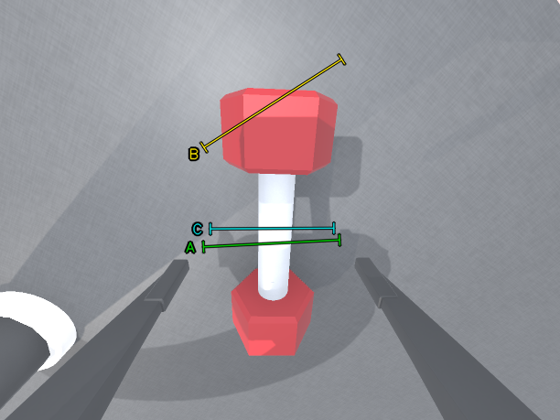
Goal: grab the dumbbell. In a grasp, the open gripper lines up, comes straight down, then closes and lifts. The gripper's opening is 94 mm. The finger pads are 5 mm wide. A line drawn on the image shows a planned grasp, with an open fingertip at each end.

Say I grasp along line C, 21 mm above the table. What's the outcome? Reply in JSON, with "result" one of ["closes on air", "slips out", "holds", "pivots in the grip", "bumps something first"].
{"result": "holds"}
